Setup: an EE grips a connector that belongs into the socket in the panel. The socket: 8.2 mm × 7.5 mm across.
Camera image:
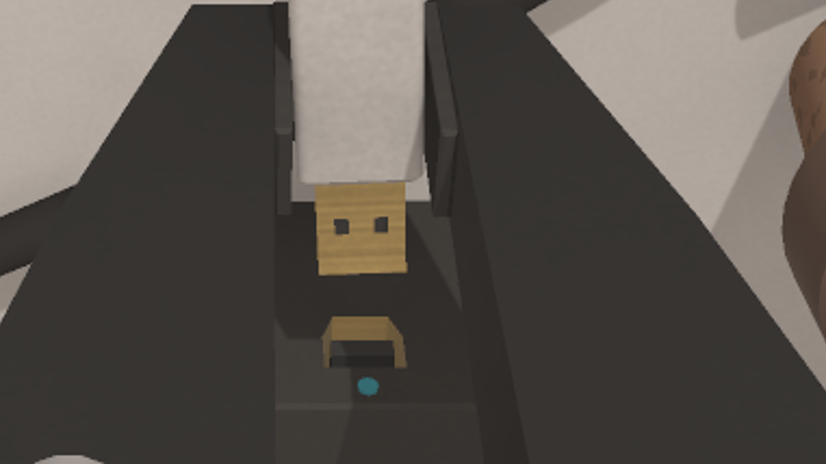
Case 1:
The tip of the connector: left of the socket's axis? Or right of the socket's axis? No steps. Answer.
Left
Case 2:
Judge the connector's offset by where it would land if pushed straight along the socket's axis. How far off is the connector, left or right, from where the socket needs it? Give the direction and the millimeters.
0.7 mm left
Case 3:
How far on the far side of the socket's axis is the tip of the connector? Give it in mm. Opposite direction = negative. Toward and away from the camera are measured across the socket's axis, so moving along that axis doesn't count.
-4.5
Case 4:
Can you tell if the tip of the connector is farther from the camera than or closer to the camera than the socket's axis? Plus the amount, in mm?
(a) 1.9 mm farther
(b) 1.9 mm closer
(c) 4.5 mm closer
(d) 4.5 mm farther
c
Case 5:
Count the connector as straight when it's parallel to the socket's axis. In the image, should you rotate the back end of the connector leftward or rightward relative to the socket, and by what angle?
Rightward, 4°
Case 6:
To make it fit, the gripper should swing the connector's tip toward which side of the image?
Left
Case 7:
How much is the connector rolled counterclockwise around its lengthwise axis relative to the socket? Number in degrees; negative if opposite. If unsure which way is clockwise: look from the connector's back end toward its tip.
-1
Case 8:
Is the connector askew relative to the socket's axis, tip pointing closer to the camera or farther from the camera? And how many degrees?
Closer, 1°
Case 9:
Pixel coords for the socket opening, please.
[362, 341]
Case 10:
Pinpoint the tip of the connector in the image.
[360, 250]
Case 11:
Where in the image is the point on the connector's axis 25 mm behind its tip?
[354, 20]
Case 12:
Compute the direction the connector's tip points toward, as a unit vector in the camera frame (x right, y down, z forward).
[0.07, 0.85, 0.52]
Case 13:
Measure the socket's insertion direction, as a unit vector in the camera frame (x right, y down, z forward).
[0.02, 0.84, 0.54]
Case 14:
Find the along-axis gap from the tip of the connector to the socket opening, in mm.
15.6 mm
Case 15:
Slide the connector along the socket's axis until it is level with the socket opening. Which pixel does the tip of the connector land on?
[353, 372]
